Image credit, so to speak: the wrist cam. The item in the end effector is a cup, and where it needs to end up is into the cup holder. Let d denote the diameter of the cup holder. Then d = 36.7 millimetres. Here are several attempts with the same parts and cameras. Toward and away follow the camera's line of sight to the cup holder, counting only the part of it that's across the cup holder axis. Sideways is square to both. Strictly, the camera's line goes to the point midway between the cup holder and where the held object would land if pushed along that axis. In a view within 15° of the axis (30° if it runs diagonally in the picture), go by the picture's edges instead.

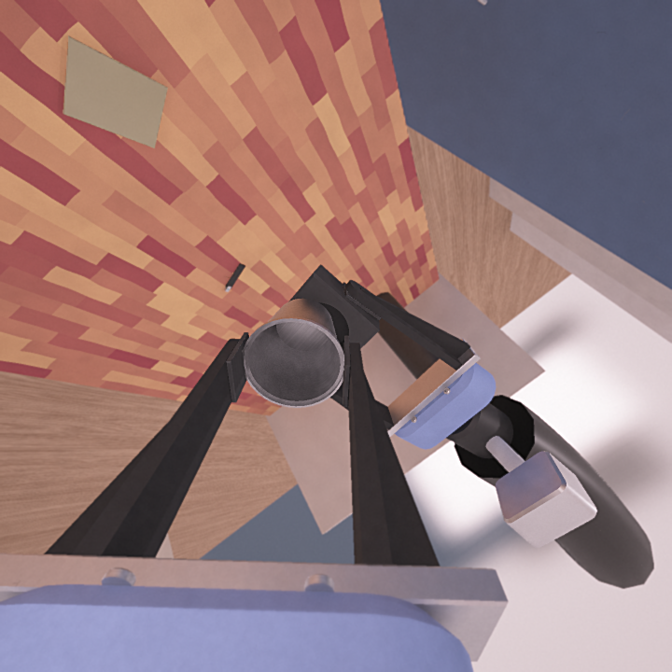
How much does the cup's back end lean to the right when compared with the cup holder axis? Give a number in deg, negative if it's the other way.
6

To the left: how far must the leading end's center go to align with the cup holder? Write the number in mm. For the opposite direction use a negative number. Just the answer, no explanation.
-9.4

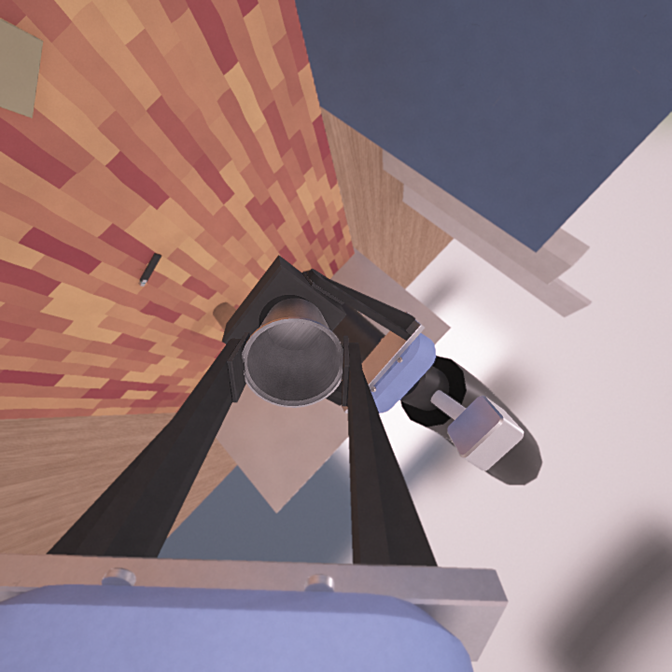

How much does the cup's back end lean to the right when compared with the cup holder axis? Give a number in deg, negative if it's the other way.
-6

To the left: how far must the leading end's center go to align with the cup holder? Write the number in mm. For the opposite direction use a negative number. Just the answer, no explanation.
3.2

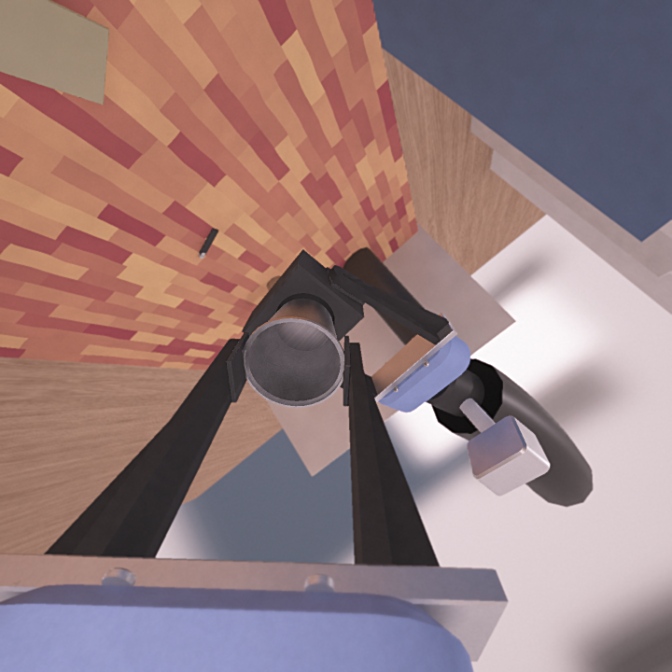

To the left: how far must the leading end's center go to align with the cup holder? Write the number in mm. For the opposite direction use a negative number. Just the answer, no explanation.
0.1
